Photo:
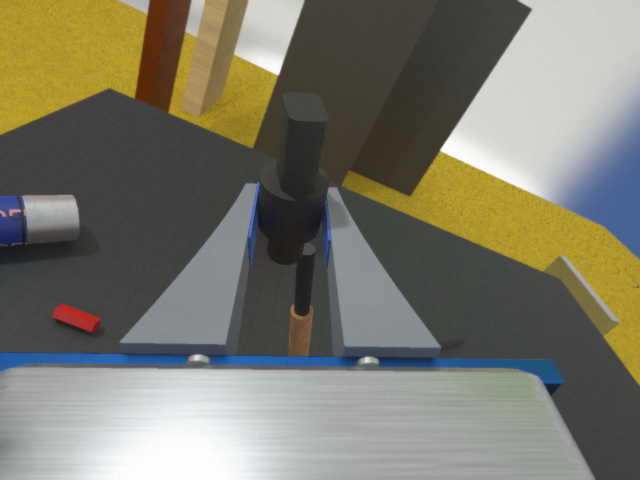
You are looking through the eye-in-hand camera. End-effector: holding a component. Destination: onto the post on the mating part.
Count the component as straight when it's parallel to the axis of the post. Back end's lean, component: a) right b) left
a
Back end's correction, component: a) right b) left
b
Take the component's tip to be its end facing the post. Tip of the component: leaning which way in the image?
Left
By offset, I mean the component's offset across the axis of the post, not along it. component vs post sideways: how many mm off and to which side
9.3 mm, left
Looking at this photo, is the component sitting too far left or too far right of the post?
It's sitting too far left.
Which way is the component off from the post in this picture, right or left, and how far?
Left, 9.3 mm
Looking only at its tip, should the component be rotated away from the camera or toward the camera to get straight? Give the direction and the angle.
Toward the camera, 6°
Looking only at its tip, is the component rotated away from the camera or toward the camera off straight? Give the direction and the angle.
Away from the camera, 6°
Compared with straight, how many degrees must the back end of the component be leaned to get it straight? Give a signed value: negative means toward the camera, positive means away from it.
+6°
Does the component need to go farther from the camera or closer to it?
Farther from the camera, by 15.0 mm.
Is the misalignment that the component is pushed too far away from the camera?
No
